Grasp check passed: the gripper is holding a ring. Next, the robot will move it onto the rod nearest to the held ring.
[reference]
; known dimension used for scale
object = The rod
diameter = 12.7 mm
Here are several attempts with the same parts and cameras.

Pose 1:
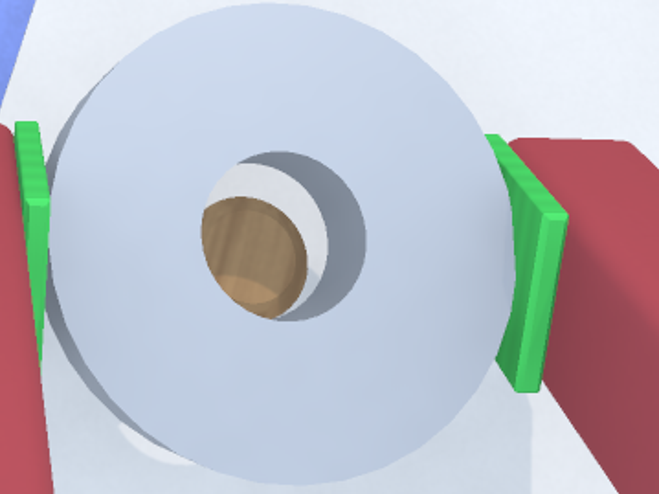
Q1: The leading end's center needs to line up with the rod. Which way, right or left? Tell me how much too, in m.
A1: 0.000 m

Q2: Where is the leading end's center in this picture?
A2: (251, 241)

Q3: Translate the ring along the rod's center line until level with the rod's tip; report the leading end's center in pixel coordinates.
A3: (245, 245)

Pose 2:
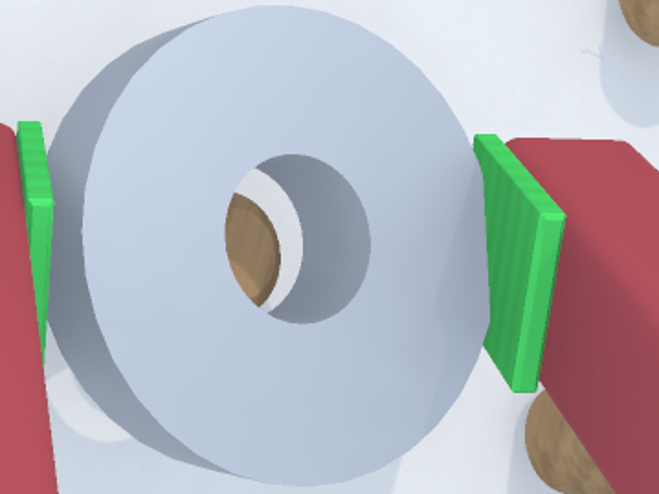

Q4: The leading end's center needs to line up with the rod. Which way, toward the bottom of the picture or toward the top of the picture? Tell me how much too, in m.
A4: 0.001 m down

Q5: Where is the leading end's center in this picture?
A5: (235, 241)

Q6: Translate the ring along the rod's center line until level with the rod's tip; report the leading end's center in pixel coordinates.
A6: (225, 241)

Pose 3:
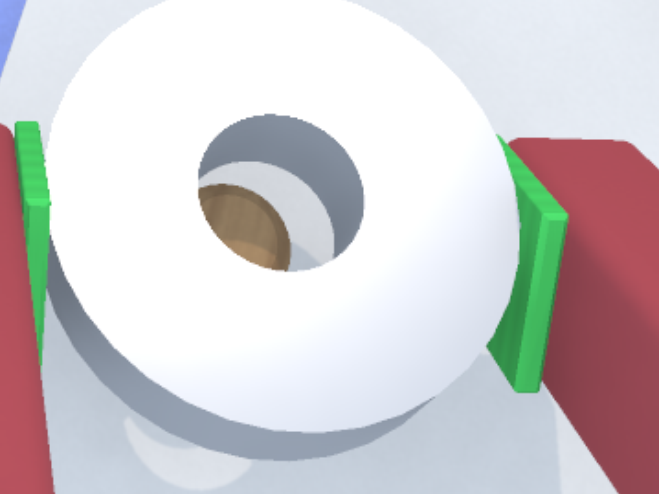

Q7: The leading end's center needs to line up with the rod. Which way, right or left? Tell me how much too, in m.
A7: 0.002 m left

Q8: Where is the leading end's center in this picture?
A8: (256, 234)

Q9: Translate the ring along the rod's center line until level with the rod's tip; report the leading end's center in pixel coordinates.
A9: (251, 240)
